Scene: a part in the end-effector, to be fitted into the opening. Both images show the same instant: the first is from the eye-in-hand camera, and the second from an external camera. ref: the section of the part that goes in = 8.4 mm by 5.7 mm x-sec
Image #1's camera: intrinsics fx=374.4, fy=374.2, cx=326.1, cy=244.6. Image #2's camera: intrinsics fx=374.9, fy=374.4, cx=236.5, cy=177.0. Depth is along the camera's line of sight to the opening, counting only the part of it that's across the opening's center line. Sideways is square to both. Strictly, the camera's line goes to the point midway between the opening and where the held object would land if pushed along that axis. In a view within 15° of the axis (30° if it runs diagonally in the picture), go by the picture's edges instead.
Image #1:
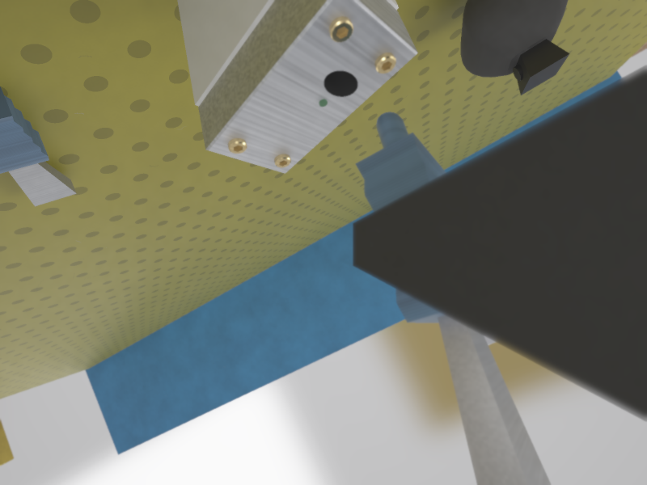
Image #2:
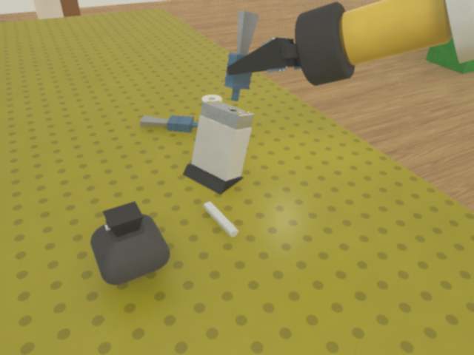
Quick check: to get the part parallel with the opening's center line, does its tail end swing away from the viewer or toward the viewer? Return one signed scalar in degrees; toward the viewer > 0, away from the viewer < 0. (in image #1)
1

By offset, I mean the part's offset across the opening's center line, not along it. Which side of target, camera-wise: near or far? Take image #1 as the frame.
Far.

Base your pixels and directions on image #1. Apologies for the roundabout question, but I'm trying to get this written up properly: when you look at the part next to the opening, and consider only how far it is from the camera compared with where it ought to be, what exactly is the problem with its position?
It's too far from the camera

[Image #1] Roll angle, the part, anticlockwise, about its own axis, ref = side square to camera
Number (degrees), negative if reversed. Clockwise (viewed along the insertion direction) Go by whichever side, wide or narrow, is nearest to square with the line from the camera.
13

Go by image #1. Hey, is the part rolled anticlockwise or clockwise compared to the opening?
Clockwise

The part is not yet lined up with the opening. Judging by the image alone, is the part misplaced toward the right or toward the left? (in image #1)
Toward the right

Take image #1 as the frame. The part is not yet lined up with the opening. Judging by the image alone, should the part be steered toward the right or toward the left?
Toward the left

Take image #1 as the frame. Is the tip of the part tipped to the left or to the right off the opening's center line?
Right

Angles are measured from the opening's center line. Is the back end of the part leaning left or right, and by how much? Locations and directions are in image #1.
Left, 3°

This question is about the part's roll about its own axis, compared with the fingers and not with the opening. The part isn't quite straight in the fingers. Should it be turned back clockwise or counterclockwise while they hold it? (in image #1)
It should be turned back counterclockwise, 21 degrees.

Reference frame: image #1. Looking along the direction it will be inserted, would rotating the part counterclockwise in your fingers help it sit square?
Yes
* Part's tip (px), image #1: (389, 121)
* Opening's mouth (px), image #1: (341, 84)
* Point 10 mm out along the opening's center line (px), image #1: (353, 118)
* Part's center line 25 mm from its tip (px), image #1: (424, 224)
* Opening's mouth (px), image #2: (233, 110)
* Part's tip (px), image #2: (234, 100)
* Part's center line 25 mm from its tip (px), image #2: (239, 74)
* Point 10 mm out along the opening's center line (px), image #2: (235, 100)
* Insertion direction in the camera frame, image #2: [-0.20, 0.90, 0.38]
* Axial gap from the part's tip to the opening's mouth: 11.4 mm
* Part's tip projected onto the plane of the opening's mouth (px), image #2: (232, 112)
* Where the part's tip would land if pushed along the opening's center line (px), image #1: (373, 83)
